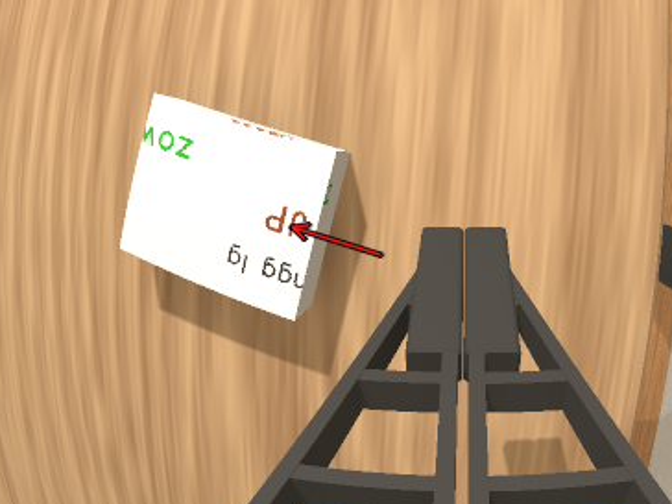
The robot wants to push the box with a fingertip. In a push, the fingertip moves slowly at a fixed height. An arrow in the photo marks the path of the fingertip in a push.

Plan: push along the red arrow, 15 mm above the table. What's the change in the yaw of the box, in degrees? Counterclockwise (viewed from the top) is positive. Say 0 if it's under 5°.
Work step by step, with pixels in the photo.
The push goes from (380, 255) to (292, 227).
In the photo, it goes mostly left.
The center of mass is at (229, 202). Projected to the push's height, it's at (224, 203).
The push's line passes through the center of mass.
Pushing left, through the center of mass, slides it with almost no turn.
Answer: 0
